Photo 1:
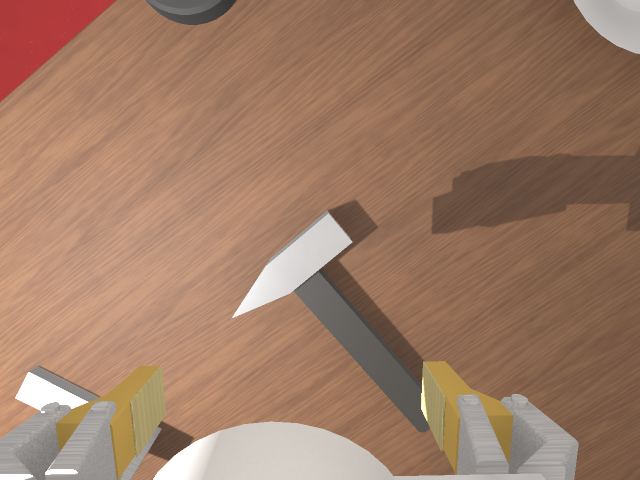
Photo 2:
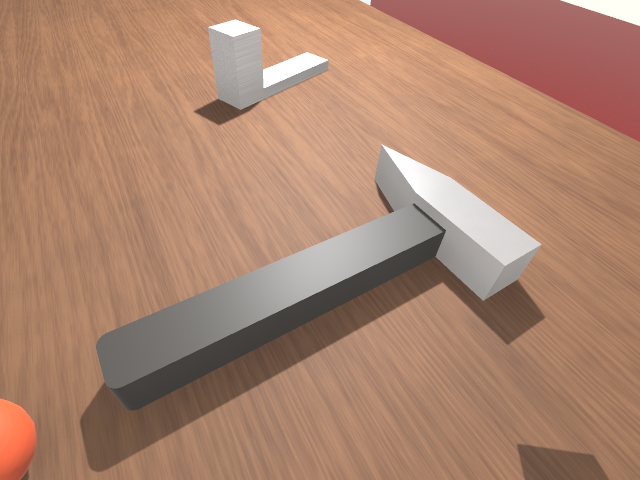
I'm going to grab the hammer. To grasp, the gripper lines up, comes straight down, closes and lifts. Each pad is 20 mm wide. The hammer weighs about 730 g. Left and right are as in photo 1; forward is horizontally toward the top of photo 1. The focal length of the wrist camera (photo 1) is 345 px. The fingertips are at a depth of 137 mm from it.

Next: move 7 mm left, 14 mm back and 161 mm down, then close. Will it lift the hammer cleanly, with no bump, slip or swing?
No.
